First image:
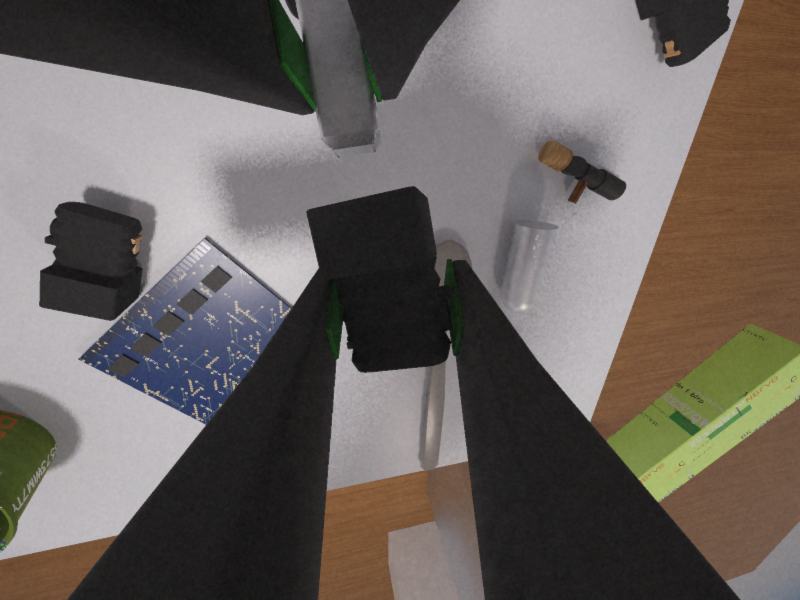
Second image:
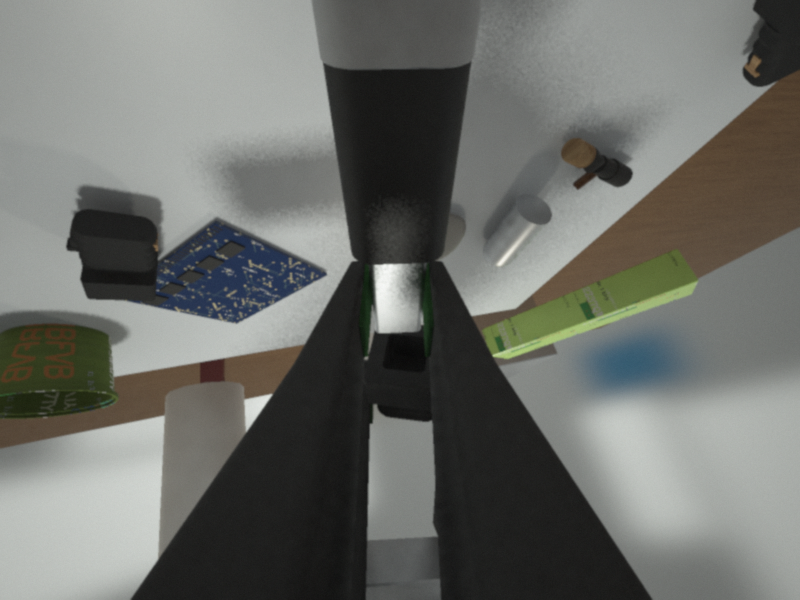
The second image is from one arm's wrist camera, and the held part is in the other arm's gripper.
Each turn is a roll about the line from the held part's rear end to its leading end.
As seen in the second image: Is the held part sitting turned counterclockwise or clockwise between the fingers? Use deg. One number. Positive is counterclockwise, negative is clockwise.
-11.6

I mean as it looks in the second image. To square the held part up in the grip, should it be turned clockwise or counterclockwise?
Counterclockwise

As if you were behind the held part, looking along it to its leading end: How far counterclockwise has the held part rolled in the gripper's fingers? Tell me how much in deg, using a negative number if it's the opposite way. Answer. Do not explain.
11.6

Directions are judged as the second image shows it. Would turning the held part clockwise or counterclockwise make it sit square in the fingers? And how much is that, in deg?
11.6° counterclockwise
